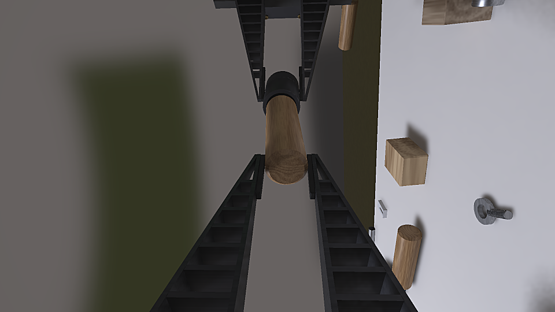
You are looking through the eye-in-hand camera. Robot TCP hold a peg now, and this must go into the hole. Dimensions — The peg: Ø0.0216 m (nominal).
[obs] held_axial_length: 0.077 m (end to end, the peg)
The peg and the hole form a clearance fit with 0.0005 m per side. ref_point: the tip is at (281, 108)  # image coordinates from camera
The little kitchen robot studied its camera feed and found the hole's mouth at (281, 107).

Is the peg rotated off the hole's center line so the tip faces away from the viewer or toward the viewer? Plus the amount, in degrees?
Away, 3 deg
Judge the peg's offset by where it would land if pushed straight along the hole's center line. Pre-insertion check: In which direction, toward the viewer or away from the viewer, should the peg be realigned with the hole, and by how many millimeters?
Away from the viewer, 2.7 mm
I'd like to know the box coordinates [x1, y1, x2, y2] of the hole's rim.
[266, 93, 296, 120]
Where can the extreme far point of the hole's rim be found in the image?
(280, 120)
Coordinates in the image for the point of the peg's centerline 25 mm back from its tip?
(282, 124)
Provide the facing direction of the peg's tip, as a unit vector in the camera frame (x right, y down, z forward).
[-0.02, -0.53, 0.85]
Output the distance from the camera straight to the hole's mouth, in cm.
22.2 cm
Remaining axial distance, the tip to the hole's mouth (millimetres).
8.2 mm
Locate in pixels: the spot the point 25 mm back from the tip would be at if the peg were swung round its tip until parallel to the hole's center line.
(280, 125)
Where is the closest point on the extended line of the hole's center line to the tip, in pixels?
(281, 112)
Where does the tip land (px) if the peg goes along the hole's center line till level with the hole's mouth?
(281, 103)
